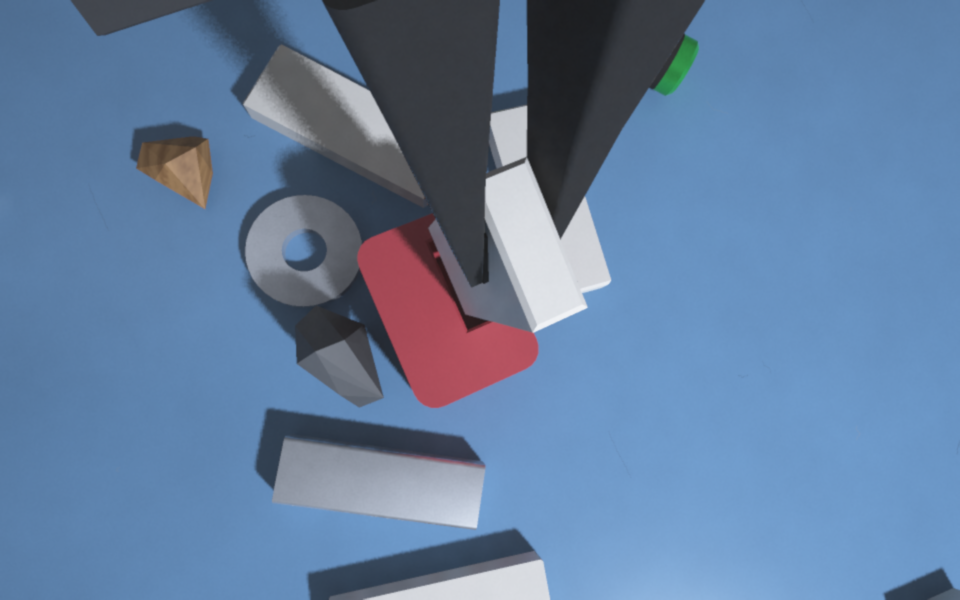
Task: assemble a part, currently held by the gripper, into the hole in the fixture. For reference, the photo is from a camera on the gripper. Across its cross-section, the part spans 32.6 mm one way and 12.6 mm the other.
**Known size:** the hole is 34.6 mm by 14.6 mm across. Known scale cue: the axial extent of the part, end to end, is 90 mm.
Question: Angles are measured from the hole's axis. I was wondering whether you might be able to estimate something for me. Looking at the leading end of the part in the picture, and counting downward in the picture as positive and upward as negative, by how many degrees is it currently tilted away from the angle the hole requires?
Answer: -9°
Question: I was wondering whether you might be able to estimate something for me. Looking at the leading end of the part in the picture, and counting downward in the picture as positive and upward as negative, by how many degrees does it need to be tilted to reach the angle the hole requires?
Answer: +9°
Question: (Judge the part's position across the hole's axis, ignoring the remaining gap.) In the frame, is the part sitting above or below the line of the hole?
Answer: Above
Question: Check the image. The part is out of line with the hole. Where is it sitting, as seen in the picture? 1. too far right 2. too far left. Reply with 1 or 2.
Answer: 2
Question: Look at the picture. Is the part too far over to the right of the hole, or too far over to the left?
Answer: left
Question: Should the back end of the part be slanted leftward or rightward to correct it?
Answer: It should be slanted leftward.
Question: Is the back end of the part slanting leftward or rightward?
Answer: It slants rightward.
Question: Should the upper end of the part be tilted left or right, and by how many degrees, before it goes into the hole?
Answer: Left, 4 degrees
